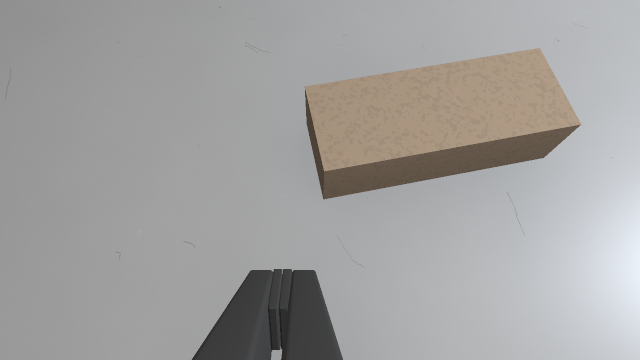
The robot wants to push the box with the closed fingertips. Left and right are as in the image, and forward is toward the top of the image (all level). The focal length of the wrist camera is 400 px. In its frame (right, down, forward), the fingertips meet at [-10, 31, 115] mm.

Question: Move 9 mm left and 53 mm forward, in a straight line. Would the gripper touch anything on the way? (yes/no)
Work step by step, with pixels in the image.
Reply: Path of the gripper's tip: [284, 289] to [262, 131]
Height above the table: 14 mm to 14 mm
Nothing is in the way.
Answer: no

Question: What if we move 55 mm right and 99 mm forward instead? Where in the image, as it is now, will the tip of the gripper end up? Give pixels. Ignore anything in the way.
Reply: [435, 28]

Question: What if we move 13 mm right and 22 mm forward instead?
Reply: [327, 217]

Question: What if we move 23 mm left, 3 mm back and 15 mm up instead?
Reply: [184, 293]

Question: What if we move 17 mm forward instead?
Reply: [286, 232]

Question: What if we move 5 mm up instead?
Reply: [282, 286]
